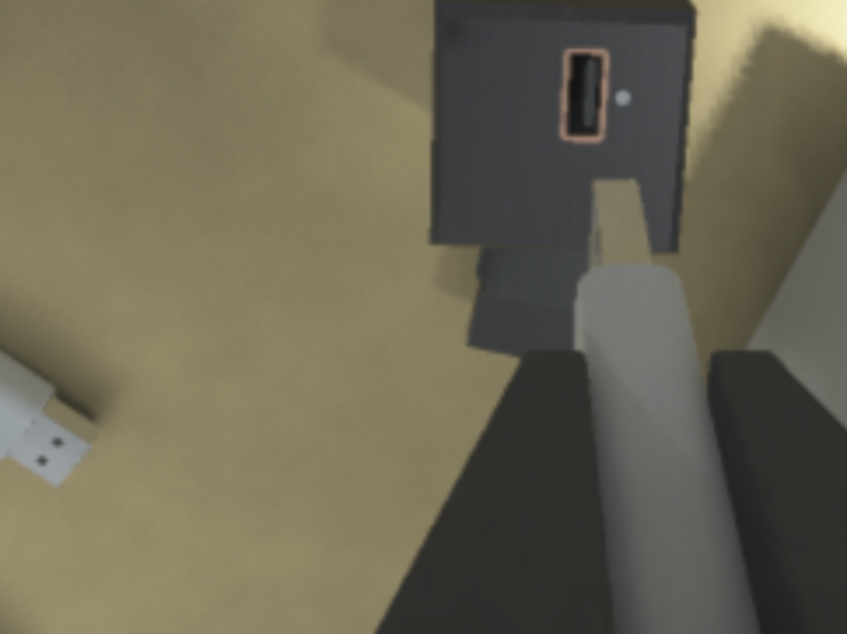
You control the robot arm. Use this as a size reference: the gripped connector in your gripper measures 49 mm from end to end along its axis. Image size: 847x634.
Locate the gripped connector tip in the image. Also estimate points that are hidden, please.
(612,225)
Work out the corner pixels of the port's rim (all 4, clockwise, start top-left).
(569,52), (604,53), (599,137), (564,136)
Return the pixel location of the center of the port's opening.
(584,95)
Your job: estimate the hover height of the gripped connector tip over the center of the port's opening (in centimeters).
3.2
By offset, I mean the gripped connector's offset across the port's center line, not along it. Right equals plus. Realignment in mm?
-1 mm
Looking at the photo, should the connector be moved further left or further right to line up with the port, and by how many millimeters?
Further left, 1 mm
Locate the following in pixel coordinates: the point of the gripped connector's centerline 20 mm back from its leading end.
(638,399)
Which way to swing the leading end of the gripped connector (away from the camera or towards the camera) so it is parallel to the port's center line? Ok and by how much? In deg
11° away
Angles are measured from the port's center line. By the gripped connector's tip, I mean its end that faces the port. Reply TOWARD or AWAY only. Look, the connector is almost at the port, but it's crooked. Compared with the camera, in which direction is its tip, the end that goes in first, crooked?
TOWARD
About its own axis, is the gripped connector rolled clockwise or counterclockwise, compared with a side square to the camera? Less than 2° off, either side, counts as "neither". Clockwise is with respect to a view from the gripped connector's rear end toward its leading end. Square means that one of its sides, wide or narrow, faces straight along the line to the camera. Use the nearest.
Clockwise
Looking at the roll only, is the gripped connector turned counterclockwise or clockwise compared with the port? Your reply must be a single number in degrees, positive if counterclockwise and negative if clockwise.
2
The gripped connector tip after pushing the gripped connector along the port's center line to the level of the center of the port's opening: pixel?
(591,95)
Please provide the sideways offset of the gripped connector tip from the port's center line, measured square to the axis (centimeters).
0.1
